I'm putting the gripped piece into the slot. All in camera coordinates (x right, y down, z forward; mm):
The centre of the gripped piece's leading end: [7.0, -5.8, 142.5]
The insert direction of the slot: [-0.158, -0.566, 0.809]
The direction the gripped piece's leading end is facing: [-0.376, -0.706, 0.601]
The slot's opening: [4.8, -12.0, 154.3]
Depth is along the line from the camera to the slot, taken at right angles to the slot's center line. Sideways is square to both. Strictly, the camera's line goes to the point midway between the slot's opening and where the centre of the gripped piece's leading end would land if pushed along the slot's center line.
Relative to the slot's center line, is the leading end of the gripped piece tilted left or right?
left

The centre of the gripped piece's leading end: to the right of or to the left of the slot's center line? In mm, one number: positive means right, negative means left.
0.6

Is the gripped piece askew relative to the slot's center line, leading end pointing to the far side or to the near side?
near side

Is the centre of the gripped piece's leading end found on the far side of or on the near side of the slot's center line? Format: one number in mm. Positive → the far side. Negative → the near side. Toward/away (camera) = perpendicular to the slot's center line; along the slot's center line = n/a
-1.6
